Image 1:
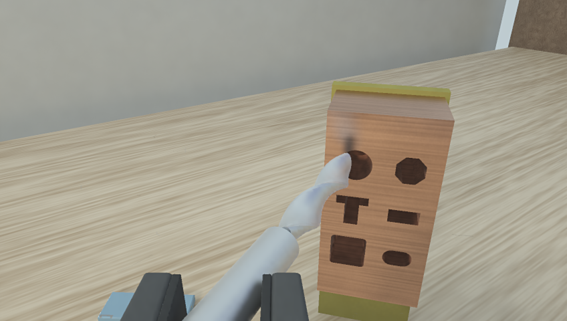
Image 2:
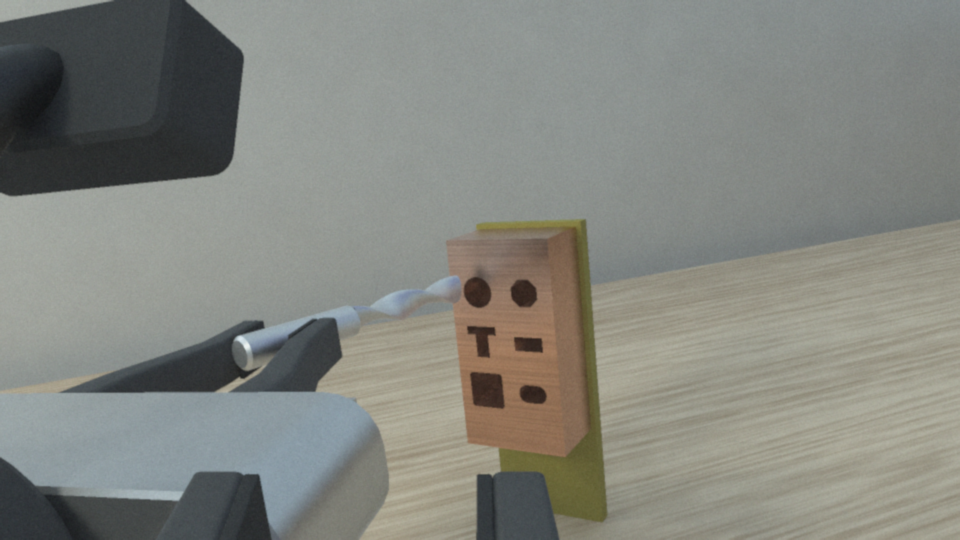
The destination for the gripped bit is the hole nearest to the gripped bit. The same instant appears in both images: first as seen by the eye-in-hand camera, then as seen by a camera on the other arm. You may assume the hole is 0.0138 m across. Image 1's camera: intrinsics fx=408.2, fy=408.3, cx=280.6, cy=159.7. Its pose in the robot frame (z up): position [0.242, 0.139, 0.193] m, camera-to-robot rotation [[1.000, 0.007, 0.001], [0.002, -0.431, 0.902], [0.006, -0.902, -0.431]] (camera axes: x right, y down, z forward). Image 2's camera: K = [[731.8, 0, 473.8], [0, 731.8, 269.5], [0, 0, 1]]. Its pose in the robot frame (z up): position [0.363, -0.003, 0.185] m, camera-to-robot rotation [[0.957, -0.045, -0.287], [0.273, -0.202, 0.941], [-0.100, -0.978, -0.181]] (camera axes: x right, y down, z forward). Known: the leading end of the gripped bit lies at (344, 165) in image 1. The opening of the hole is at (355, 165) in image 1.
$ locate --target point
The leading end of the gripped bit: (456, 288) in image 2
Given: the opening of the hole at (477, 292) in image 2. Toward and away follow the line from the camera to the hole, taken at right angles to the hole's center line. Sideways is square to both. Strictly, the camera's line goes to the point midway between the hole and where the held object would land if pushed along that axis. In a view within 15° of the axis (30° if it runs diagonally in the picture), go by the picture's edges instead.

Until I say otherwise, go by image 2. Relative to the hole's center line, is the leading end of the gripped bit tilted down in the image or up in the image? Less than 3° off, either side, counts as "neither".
Down
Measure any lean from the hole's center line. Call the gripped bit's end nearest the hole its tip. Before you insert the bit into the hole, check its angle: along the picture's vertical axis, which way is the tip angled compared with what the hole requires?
Down
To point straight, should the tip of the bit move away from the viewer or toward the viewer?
away
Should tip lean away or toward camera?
away
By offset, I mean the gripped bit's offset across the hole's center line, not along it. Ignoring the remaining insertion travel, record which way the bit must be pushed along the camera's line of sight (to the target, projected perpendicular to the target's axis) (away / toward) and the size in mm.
Toward, 2 mm
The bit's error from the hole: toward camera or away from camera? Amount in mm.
Away from camera, 2 mm.
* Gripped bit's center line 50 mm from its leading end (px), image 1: (291, 231)
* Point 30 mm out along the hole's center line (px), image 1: (349, 201)
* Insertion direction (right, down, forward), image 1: [0.23, -0.42, 0.88]
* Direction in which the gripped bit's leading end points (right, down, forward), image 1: [0.44, -0.37, 0.82]
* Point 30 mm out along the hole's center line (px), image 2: (440, 310)
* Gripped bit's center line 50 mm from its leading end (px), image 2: (364, 316)
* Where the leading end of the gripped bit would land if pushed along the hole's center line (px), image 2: (468, 283)
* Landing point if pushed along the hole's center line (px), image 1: (347, 155)
